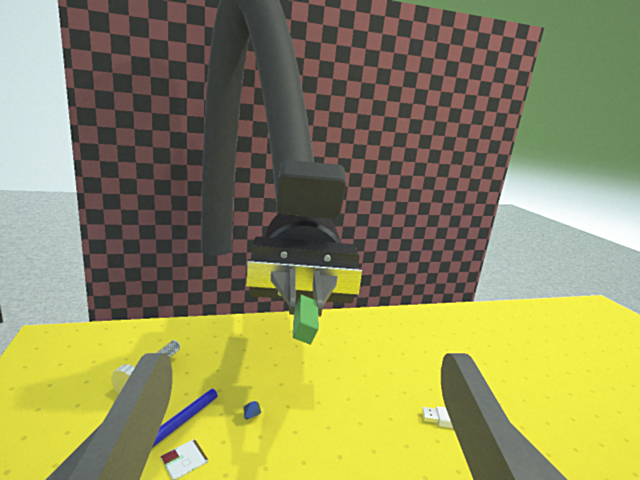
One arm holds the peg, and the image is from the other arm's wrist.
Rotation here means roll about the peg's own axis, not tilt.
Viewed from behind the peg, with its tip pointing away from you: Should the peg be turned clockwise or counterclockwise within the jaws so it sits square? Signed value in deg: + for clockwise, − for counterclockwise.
18

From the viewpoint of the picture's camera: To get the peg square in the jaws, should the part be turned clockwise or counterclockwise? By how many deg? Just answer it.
18 deg counterclockwise

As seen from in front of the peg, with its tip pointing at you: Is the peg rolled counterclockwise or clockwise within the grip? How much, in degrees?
18 deg clockwise
